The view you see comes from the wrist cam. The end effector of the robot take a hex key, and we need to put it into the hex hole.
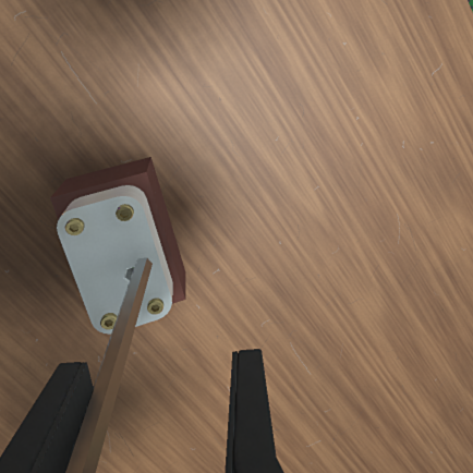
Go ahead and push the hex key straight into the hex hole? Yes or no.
No. Tilt the hex key's rear end 4° right and 4° closer to the camera, pivoting on its leading end. Twist it 9° counterclockwise, as seen from its rear end. Move the hex key 2.2 mm left and 6.0 mm farther from the camera. Then push it straight in.
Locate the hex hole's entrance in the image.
(134, 275)
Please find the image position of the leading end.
(143, 264)
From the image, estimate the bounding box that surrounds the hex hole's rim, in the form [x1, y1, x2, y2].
[125, 267, 143, 283]
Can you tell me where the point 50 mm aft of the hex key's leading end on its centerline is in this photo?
(97, 414)
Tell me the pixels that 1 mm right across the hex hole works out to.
3.2
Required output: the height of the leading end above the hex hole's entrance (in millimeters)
3.0 mm
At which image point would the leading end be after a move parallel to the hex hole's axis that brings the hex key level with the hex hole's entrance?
(144, 259)
